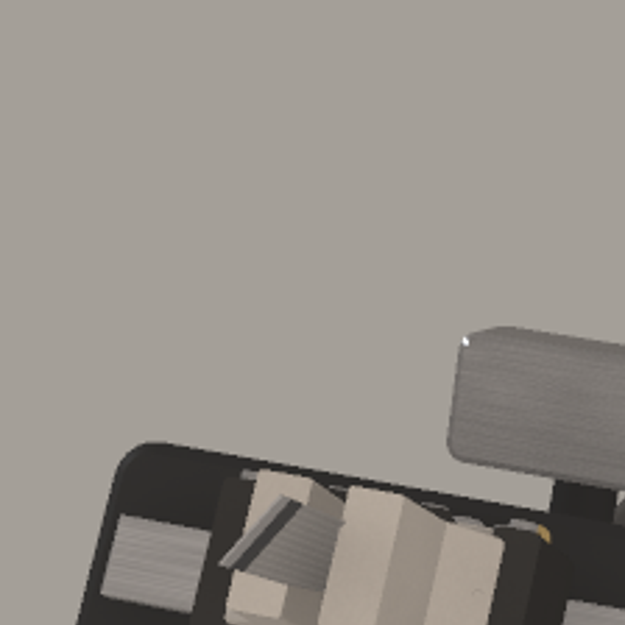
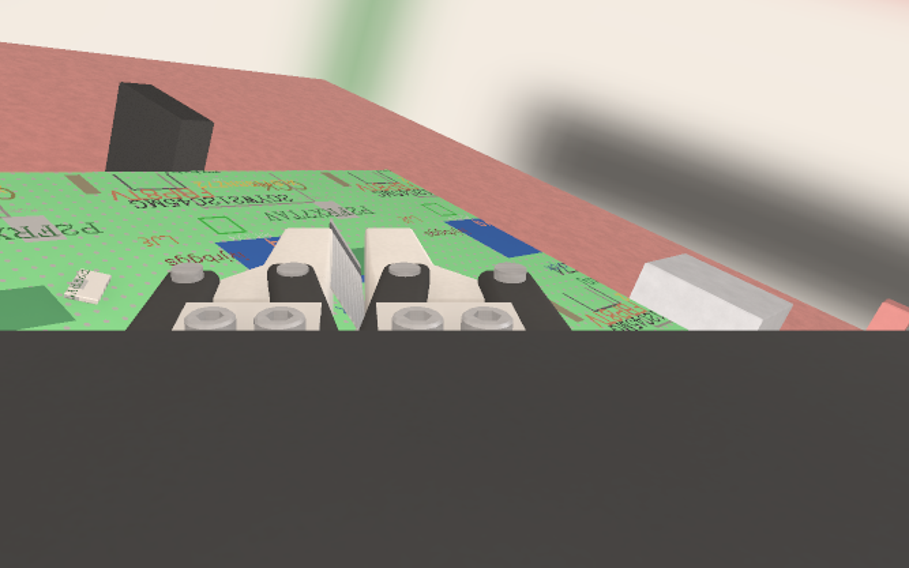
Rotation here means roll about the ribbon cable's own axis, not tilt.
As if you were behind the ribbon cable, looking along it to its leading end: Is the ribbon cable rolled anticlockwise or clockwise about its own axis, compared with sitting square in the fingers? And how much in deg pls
Anticlockwise, 31°
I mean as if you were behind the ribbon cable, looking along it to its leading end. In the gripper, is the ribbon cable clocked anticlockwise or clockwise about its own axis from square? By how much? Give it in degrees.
Anticlockwise, 31°
